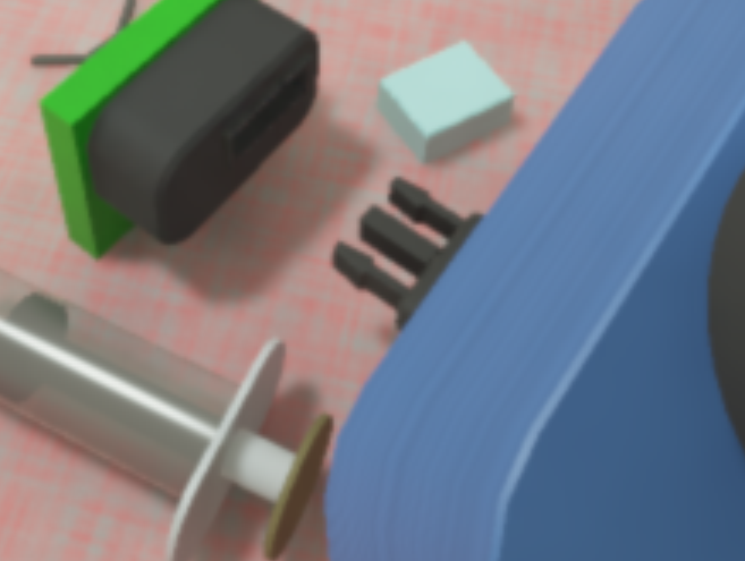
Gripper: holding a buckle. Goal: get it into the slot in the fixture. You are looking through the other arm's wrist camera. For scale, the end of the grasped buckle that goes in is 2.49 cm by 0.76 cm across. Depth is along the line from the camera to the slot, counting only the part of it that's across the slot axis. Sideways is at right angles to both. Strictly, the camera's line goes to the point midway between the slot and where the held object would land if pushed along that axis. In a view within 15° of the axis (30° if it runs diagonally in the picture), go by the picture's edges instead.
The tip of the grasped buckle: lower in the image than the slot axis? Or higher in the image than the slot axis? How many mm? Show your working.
Tip at (364, 220), slot at (271, 112)
Gap along the axis ≈ 29.0 mm
Pushed straight in, it lands at (256, 148)
Its miss has a component of 38.6 px down in the image
Scale that way ≈ 4.61 px/mm
Offset = 38.6 / 4.61 = 8.4 mm
So: Lower, 8.4 mm
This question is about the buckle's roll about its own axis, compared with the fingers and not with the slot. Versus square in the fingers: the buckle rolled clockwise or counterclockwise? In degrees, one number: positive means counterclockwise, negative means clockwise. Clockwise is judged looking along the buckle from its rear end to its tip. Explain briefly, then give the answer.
Across its tip, its midline runs from (332, 257) to (395, 185)
Square in the fingers, that would run from (332, 262) to (395, 179)
So it's rolled about 11° clockwise
So: -11
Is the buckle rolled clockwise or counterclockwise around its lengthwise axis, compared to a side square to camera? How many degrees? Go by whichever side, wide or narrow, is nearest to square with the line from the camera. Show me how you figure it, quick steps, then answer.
Across its tip, its midline runs from (332, 257) to (395, 185)
Square to the camera, that would run from (335, 266) to (393, 174)
So it's rolled about 29° clockwise
So: Clockwise, 29°
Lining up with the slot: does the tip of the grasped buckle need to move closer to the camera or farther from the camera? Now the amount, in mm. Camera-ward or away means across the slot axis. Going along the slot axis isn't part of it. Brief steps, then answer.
Tip at (364, 220), slot at (271, 112)
Gap along the axis ≈ 29.0 mm
Pushed straight in, it lands at (256, 148)
Its miss has a component of 6.6 px farther from the camera
Scale that way ≈ 1.77 px/mm
Offset = 6.6 / 1.77 = 3.7 mm
So: Closer, 3.7 mm
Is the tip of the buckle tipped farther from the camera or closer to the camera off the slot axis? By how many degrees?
0°
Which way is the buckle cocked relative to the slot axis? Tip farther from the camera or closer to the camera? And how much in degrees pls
0°
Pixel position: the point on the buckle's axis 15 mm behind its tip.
(425, 260)
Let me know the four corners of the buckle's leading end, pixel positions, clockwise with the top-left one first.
(396, 174), (394, 195), (331, 267), (332, 247)
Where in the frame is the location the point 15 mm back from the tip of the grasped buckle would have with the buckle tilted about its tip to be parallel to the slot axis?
(425, 260)
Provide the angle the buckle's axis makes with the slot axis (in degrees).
0°
